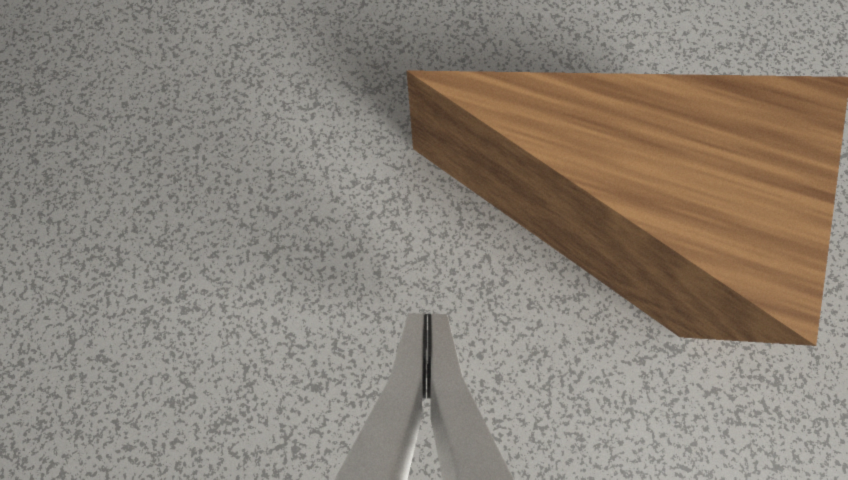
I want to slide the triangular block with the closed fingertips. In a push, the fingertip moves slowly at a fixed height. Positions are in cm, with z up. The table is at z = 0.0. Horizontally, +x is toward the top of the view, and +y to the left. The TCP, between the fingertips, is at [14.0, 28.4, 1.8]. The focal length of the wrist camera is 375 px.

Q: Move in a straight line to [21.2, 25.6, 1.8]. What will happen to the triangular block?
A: It slides, and turns clockwise by about 30° (seen from above).

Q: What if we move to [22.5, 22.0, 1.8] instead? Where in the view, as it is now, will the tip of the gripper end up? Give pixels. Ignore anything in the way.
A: [626, 62]

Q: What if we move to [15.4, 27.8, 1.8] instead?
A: [450, 279]

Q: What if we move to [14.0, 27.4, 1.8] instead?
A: [463, 332]

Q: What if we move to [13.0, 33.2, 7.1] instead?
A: [71, 419]
